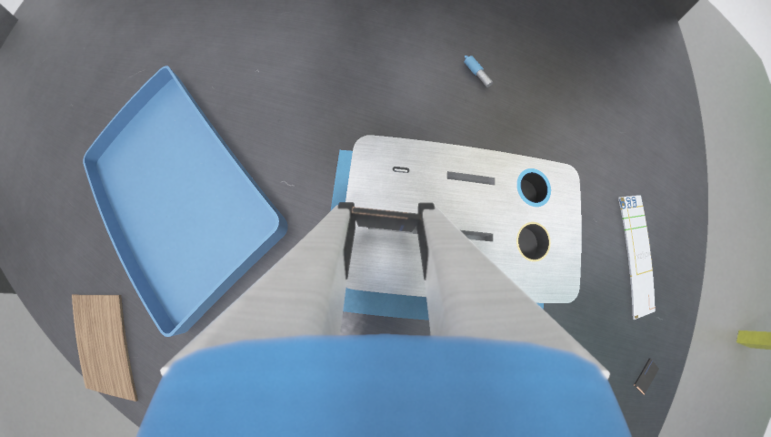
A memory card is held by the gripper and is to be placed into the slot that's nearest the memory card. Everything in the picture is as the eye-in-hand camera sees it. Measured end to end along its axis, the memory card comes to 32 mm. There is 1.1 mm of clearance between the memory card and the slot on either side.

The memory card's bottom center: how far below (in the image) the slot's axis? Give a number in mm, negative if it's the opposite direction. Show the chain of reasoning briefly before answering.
Bottom at (385, 227), slot at (395, 227)
Gap along the axis ≈ 11.5 mm
Pushed straight in, it lands at (384, 230)
Its miss has a component of 3.2 px toward the bottom of the picture
Scale that way ≈ 2.05 px/mm
Offset = 3.2 / 2.05 = 1.6 mm
Answer: +1.6
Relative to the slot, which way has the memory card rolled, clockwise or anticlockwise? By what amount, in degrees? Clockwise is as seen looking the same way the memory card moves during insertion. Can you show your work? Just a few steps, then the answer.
Across its bottom, its midline runs from (358, 224) to (411, 229)
Matched to the slot, that would run from (358, 224) to (411, 229)
So it's rolled about 0°
Answer: 0°
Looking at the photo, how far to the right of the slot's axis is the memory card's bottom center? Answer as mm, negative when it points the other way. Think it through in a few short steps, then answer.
Bottom at (385, 227), slot at (395, 227)
Gap along the axis ≈ 11.5 mm
Pushed straight in, it lands at (384, 230)
Its miss has a component of 10.4 px to the left
Scale that way ≈ 2.07 px/mm
Offset = 10.4 / 2.07 = 5.0 mm
Answer: -5.0
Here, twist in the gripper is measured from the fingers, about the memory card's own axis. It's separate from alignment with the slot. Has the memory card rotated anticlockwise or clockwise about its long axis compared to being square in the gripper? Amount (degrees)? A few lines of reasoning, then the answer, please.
Across its bottom, its midline runs from (358, 224) to (411, 229)
Square in the fingers, that would run from (358, 226) to (412, 227)
So it's rolled about 6° clockwise
Answer: 6° clockwise
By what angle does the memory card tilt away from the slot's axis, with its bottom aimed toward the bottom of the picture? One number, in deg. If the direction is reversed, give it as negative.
0
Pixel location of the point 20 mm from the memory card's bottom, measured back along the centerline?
(386, 219)
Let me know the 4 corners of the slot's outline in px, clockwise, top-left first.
(368, 220), (422, 226), (421, 234), (367, 229)
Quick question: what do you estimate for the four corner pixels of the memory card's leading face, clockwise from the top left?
(358, 221), (412, 227), (411, 232), (358, 226)
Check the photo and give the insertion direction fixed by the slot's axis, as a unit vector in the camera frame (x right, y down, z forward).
[-0.02, 0.18, 0.98]
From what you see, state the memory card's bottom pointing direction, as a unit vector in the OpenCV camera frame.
[-0.02, 0.18, 0.98]
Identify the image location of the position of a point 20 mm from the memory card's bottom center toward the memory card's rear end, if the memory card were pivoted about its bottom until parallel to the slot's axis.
(386, 219)
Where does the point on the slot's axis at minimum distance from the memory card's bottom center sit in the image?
(396, 223)
